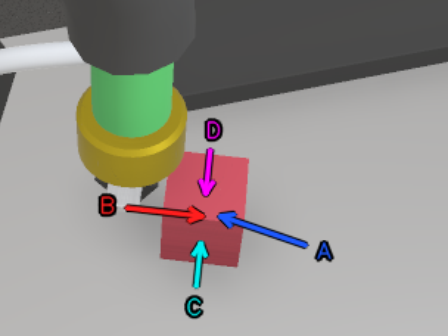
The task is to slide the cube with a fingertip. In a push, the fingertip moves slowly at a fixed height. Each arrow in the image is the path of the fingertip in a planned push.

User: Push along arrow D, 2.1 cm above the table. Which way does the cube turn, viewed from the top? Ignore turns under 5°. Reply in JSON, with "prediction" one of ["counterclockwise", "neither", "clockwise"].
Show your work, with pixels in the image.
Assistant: The push goes from [210, 150] to [205, 193].
In the image, it goes mostly down.
The center of mass is at [204, 208].
The push's line passes through the center of mass.
Pushing down, through the center of mass, slides it with almost no turn.
Answer: {"prediction": "neither"}
